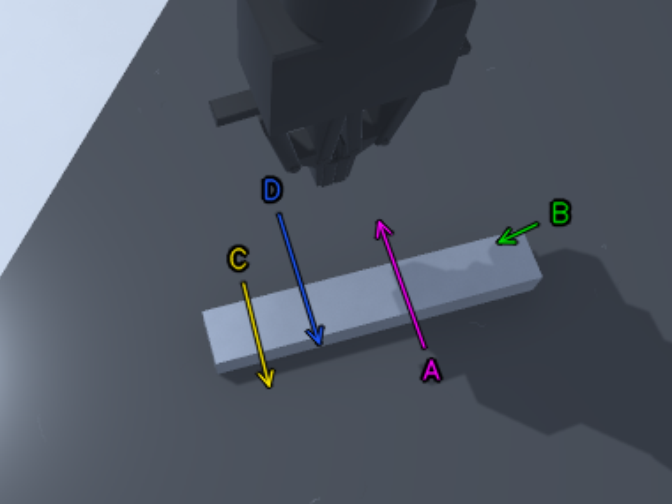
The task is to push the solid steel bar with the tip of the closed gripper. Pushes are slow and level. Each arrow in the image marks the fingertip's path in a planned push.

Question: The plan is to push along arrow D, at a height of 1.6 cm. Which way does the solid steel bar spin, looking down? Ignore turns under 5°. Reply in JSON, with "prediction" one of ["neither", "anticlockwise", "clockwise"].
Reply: {"prediction": "anticlockwise"}
